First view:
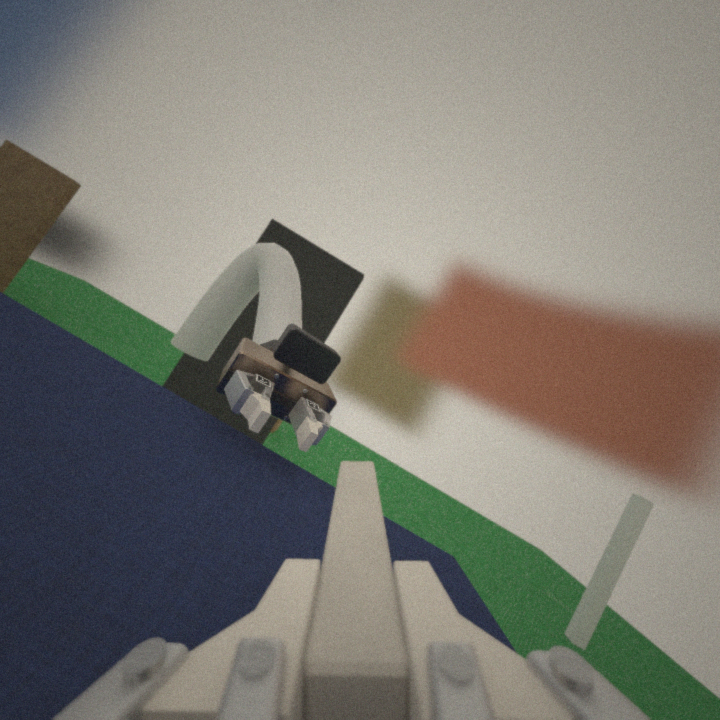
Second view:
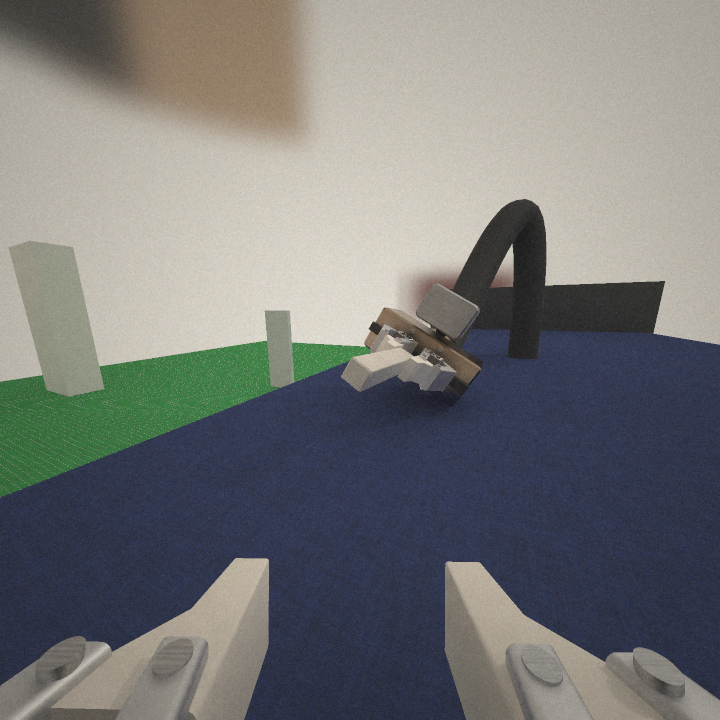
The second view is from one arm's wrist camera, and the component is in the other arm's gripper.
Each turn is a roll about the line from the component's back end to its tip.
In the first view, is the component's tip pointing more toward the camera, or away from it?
Away
